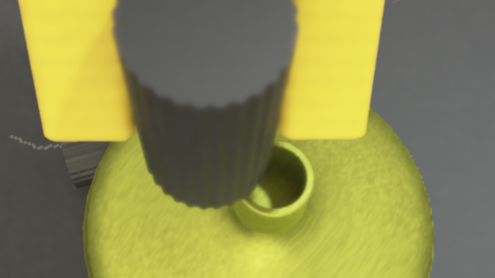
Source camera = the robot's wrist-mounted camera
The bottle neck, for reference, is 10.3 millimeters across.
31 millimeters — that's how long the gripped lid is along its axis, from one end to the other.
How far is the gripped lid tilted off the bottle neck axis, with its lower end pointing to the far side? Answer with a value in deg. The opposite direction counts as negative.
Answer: 0

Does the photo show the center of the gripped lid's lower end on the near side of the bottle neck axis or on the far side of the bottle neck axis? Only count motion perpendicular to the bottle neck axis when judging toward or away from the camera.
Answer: far side

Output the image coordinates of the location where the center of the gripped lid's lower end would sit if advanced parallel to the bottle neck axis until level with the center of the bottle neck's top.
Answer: (207, 160)

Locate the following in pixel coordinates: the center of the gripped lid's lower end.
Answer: (207, 149)

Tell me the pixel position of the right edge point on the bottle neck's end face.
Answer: (314, 181)

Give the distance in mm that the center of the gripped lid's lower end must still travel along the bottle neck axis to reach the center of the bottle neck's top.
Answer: 4.3 mm

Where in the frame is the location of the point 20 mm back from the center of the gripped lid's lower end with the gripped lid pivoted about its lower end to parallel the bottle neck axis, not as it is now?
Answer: (205, 76)

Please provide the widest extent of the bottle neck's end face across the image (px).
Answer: 81

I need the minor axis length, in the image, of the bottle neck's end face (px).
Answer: 76

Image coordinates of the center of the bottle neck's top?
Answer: (274, 177)

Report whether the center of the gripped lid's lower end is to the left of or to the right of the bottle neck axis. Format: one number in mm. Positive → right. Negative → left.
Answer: -8.7

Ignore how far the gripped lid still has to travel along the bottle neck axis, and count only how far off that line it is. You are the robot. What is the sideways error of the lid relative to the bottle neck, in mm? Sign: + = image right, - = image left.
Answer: -8.7 mm
